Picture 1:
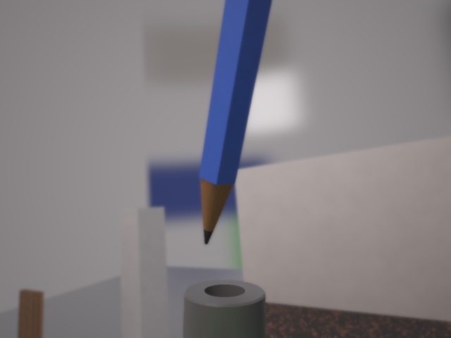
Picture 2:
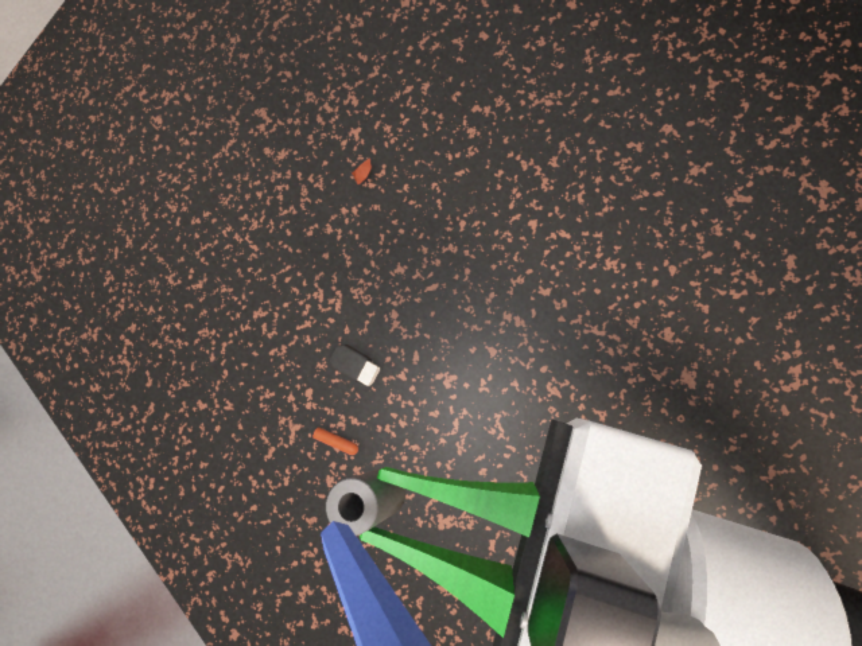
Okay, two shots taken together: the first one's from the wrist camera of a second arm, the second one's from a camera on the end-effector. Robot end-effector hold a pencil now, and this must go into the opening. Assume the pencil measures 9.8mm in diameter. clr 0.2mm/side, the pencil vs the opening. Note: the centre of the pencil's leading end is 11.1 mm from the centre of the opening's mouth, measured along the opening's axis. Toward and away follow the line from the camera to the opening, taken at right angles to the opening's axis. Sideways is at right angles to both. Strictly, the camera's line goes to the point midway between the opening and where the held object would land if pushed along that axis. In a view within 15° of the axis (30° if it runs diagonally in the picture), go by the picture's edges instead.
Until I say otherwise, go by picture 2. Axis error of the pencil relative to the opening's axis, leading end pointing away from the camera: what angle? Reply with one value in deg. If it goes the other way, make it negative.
+28
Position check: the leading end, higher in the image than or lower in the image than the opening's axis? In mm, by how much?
Lower, 2.7 mm
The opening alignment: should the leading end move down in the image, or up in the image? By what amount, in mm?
Up, 2.7 mm
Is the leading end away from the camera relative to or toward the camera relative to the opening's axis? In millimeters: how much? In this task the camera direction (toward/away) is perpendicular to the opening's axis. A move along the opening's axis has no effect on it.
Away, 4.4 mm
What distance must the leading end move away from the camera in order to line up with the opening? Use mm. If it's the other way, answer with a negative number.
-4.4
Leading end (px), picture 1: [206, 243]
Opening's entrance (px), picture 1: [224, 290]
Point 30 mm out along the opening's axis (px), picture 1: [225, 171]
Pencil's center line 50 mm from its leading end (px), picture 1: [242, 33]
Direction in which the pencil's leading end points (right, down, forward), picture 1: [-0.17, 0.93, 0.33]
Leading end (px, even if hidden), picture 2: [330, 525]
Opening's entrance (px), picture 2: [351, 507]
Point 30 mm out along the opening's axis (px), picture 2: [313, 524]
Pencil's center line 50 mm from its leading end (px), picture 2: [349, 562]
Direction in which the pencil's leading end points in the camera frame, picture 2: [-0.28, 0.20, 0.94]
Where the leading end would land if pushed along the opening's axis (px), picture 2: [343, 519]
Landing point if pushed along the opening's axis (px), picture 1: [205, 288]
